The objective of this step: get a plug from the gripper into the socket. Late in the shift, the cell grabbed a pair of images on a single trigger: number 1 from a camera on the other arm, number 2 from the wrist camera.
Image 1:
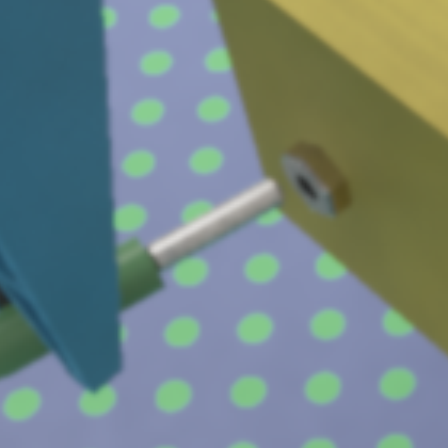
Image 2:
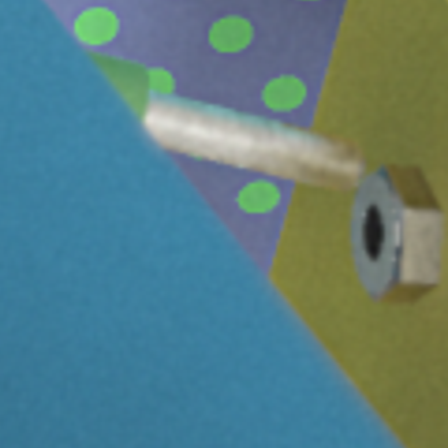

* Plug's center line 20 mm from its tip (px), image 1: (135, 270)
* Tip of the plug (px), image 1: (279, 189)
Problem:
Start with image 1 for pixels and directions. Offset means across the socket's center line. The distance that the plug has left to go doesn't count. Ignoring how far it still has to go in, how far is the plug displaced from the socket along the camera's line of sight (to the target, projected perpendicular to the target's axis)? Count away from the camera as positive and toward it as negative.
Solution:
+4 mm
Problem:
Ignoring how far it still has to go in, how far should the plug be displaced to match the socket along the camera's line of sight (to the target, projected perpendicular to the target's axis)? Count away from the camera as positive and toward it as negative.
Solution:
-4 mm
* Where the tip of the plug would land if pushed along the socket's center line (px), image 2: (377, 169)
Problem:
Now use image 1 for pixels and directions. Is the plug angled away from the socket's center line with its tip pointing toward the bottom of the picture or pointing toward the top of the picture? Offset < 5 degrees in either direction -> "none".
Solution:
Down
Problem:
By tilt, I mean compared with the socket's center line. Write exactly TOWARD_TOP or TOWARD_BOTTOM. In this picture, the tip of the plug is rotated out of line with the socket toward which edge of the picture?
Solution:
TOWARD_BOTTOM
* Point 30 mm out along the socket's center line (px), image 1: (107, 339)
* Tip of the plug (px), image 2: (355, 167)
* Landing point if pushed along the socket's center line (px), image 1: (289, 181)
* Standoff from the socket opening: 2 mm
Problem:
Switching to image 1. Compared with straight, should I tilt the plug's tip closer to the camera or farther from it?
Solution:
Farther from the camera.
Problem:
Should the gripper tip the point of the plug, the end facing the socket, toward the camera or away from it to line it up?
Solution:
Away from it
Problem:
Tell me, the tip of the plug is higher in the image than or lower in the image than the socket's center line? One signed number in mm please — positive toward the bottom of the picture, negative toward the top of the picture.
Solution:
-2
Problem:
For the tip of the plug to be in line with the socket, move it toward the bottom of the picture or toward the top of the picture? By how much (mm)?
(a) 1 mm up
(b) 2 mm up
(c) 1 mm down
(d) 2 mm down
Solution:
d
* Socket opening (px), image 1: (306, 187)
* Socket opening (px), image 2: (373, 232)
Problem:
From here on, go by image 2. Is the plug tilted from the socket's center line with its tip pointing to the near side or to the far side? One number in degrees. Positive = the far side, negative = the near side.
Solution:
5
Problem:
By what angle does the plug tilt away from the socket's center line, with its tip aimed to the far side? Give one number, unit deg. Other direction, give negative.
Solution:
5
